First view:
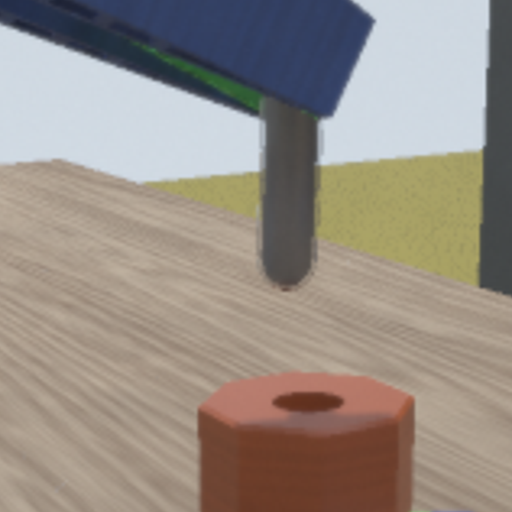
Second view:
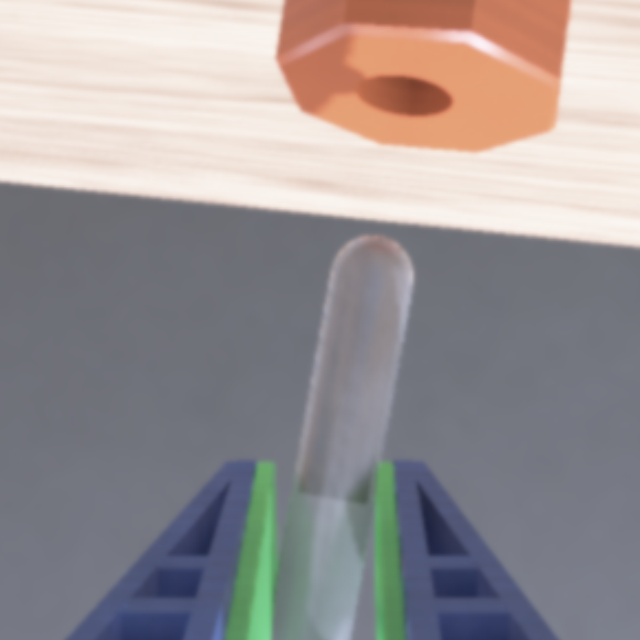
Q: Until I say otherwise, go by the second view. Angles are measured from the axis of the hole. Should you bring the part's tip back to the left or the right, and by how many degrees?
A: The left, 1.9°
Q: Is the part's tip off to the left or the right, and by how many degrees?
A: The right, 1.9°
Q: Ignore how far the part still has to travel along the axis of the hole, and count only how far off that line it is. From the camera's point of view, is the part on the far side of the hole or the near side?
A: The near side
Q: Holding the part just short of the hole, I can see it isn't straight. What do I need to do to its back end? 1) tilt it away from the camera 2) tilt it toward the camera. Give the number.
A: 2
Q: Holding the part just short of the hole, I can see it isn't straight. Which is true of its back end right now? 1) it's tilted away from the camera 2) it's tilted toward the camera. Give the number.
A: 1
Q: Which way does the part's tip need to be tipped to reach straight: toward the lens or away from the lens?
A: Away from the lens, by 1.6°.
